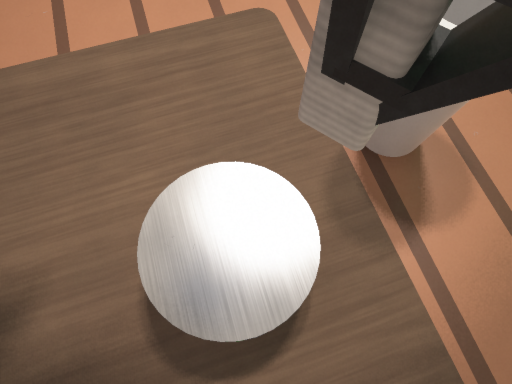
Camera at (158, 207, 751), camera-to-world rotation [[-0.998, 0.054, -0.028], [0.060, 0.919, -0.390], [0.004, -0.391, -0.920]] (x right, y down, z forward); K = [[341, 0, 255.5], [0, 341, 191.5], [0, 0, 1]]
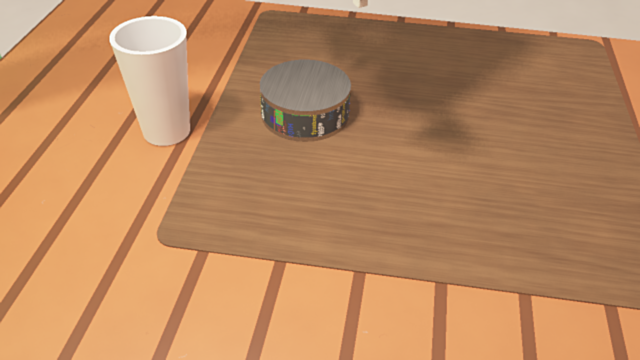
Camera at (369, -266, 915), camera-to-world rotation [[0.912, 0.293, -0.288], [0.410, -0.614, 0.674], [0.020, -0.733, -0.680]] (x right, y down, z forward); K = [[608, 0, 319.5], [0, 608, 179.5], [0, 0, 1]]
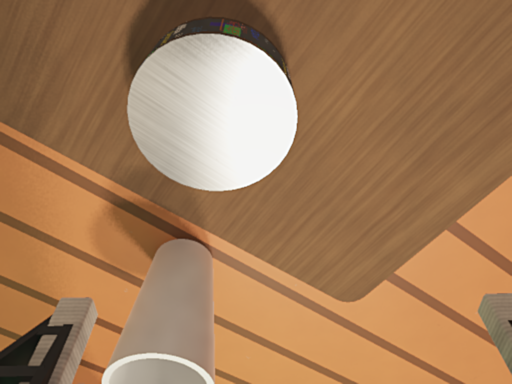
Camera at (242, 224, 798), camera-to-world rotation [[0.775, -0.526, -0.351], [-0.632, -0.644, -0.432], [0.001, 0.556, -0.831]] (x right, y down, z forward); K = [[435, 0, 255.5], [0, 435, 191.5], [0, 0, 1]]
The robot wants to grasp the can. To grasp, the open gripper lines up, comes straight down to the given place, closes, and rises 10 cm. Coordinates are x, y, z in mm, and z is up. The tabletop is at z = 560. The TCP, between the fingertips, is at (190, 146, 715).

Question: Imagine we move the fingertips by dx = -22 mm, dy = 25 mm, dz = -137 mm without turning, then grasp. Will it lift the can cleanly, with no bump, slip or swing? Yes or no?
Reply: Yes

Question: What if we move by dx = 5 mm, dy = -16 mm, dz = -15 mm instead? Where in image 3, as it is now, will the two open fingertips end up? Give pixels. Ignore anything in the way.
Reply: (158, 289) and (493, 286)

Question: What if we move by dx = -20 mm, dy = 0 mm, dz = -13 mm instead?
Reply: (68, 301) and (402, 298)

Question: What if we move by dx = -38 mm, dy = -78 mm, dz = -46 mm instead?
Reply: (204, 353) and (429, 351)

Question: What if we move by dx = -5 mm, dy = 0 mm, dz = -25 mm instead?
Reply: (110, 254) and (432, 250)

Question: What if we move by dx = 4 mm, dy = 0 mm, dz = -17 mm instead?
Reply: (121, 258) and (468, 254)
